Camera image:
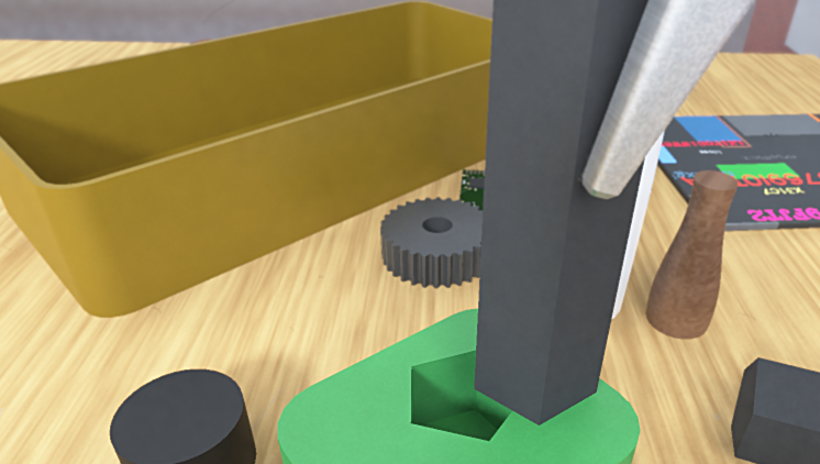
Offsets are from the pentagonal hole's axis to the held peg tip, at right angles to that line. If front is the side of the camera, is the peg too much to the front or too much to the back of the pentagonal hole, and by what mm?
Too much to the back, 5.8 mm.
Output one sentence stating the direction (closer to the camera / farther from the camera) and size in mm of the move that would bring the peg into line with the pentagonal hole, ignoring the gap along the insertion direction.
Move it 5.8 mm closer to the camera.
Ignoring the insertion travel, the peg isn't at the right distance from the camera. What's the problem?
It's too far from the camera.
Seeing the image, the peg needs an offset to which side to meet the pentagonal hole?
The left
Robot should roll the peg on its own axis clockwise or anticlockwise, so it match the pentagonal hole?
anticlockwise
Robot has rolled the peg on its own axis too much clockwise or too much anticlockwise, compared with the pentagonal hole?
clockwise
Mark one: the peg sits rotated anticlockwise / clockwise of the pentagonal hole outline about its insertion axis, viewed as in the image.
clockwise
